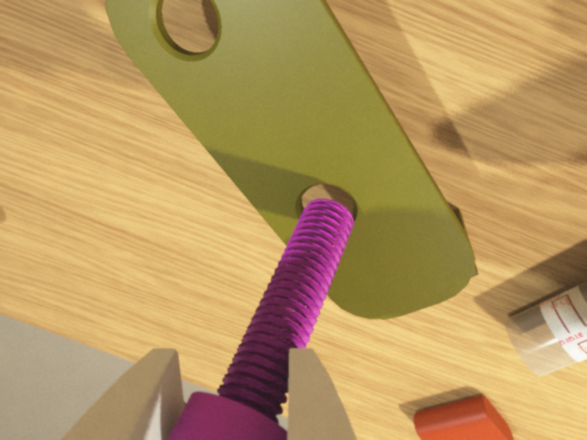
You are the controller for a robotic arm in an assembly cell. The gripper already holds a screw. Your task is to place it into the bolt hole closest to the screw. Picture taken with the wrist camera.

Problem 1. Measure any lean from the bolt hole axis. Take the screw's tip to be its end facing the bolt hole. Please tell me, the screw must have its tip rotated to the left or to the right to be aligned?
To the left.
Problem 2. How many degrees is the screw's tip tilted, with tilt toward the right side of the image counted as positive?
9.2°
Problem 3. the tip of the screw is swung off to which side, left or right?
right
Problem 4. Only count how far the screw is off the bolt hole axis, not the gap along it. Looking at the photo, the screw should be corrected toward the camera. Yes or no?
No
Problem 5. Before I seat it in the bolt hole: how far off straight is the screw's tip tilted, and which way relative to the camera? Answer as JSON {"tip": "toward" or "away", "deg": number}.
{"tip": "toward", "deg": 16.5}
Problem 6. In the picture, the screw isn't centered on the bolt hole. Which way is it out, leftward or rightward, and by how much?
Rightward, 1.4 mm
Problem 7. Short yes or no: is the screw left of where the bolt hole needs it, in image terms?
No
